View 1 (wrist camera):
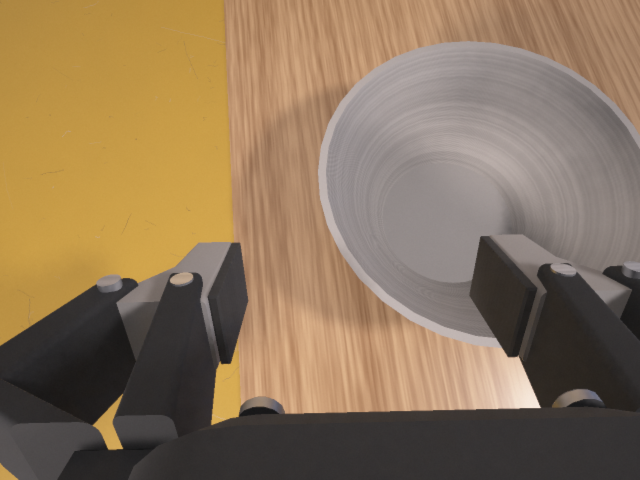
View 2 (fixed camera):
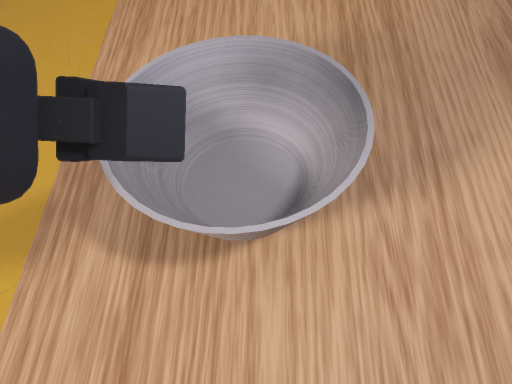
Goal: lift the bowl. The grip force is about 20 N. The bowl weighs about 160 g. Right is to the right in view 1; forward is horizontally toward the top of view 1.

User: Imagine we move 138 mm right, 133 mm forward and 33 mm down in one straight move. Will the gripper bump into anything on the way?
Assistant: No.

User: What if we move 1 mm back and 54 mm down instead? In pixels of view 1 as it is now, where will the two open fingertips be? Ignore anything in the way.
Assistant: [271, 303] and [424, 299]

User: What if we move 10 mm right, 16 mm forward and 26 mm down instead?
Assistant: [289, 244] and [466, 240]

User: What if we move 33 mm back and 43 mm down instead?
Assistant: [263, 390] and [439, 386]

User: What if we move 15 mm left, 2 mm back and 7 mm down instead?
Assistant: [198, 285] and [414, 279]

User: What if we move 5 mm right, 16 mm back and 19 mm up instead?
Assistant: [244, 323] and [541, 316]

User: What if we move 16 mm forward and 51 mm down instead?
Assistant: [272, 263] and [422, 259]

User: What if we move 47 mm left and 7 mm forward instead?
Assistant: [80, 250] and [302, 244]

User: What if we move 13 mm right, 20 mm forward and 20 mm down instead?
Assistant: [298, 229] and [482, 225]
